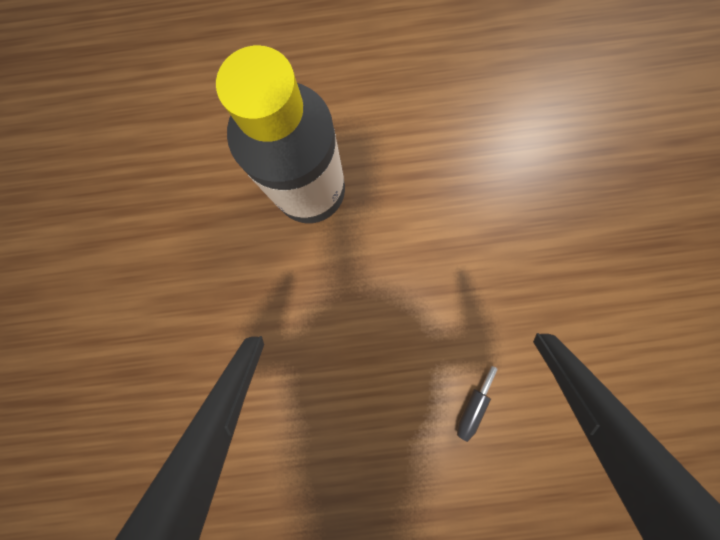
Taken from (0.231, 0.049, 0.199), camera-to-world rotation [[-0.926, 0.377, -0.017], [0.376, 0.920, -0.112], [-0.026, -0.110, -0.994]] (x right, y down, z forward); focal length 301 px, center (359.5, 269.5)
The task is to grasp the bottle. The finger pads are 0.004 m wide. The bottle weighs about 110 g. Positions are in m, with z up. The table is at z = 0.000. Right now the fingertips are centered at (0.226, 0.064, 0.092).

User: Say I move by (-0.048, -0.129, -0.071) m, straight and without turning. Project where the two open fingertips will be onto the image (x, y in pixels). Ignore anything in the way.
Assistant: (303, 106) and (452, 101)

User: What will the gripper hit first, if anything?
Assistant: The bottle

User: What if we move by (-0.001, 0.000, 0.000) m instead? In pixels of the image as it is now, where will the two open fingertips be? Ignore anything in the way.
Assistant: (266, 338) and (537, 336)

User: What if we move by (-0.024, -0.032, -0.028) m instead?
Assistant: (310, 247) and (517, 243)

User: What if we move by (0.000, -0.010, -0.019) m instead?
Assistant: (270, 311) and (498, 308)

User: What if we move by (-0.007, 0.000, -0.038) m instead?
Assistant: (305, 324) and (504, 322)

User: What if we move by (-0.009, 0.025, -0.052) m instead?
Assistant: (331, 367) and (516, 365)

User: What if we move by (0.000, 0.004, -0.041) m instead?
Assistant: (295, 337) and (490, 335)

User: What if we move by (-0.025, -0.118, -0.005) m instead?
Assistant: (224, 44) and (454, 36)

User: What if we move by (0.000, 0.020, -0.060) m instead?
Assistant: (314, 362) and (489, 360)
